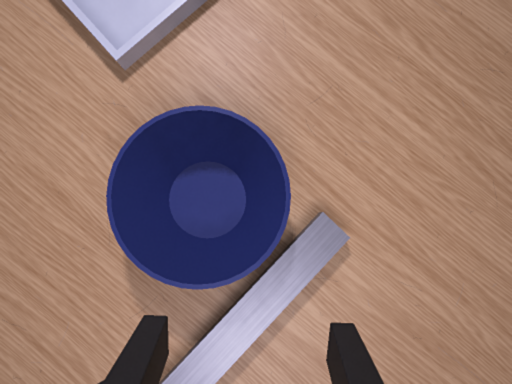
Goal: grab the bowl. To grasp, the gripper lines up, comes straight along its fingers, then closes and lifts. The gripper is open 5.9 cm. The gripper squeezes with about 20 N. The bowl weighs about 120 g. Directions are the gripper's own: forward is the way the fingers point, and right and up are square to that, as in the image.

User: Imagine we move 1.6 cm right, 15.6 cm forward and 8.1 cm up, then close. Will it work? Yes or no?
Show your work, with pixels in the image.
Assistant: Open fingertips: [238, 98] and [321, 102]
Their height above the table: 6.4 cm
Way in: clear.
Between the pads: nothing. They close 1.5 cm to the side of it.
Answer: No

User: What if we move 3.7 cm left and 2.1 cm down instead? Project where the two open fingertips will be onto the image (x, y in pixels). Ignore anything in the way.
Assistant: [72, 377] and [226, 383]

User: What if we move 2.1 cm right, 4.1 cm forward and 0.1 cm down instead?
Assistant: [233, 284] and [356, 289]

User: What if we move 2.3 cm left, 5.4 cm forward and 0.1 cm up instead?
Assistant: [148, 263] and [264, 268]

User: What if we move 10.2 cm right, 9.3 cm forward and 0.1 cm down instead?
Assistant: [371, 245] and [468, 249]
